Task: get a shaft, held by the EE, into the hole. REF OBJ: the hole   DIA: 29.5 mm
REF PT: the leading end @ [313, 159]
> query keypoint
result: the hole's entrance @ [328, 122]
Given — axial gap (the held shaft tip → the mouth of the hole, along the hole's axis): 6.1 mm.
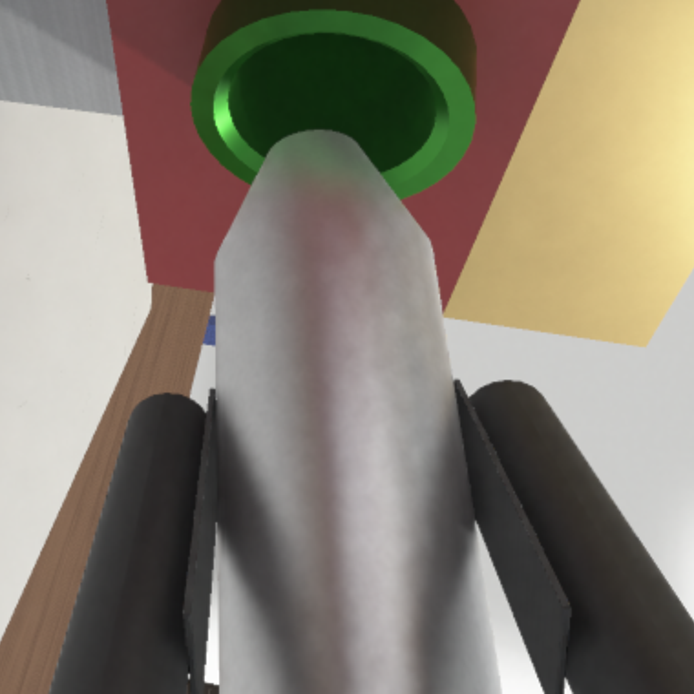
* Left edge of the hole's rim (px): [225, 109]
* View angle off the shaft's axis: 54 degrees
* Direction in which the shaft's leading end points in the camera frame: [-0.01, -0.87, 0.50]
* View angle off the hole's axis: 47 degrees
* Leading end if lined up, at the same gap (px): [323, 155]
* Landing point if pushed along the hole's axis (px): [318, 126]

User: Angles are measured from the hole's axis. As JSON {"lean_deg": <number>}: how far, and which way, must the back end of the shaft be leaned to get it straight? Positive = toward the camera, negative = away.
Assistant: {"lean_deg": 4}

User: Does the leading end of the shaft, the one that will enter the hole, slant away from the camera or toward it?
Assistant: toward

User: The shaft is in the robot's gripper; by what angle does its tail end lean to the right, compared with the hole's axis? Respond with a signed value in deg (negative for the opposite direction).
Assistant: 11

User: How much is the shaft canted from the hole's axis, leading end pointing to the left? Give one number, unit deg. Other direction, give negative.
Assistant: 11

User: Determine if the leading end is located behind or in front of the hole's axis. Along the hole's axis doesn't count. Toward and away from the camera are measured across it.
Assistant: Behind

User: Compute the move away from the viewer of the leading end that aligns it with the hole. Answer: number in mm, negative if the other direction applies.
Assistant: -1

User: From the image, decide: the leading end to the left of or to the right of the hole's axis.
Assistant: Left
